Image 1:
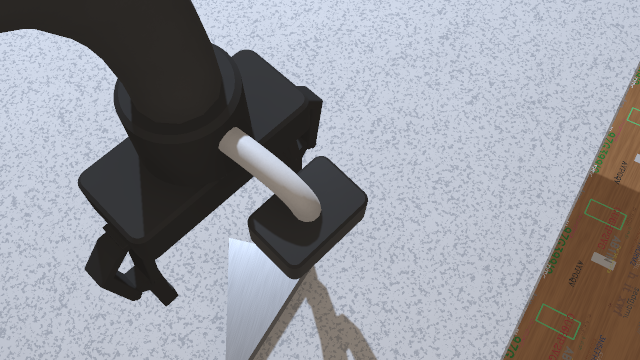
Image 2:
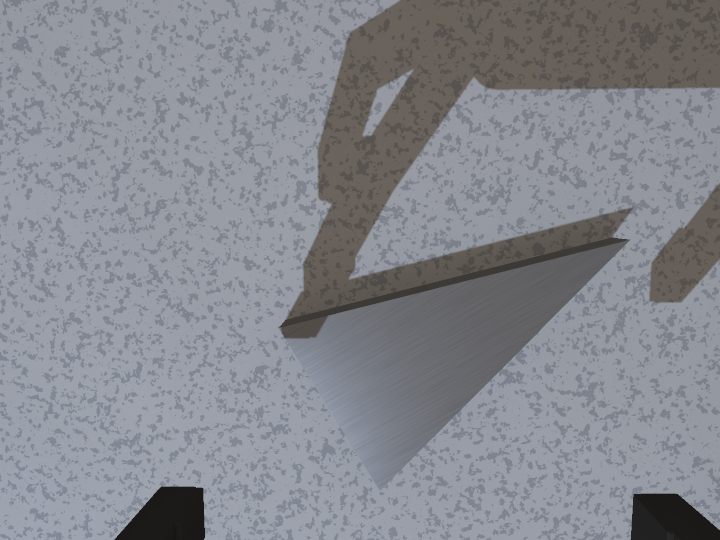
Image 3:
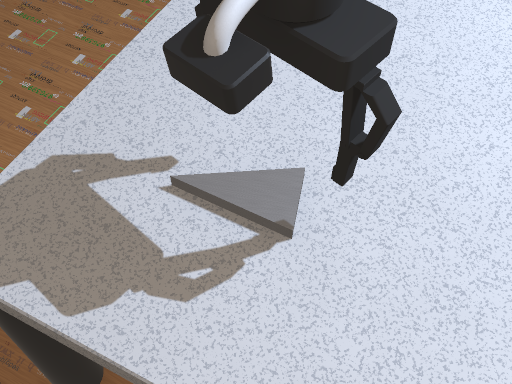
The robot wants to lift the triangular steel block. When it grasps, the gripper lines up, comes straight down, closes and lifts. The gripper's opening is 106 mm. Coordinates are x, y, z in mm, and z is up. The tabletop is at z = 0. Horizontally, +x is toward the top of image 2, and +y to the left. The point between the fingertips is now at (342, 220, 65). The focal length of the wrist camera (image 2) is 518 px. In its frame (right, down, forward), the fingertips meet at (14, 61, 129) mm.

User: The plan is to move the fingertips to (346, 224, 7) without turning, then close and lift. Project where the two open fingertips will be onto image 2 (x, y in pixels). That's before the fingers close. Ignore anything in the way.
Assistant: (246, 407) and (541, 410)

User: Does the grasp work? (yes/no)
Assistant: no
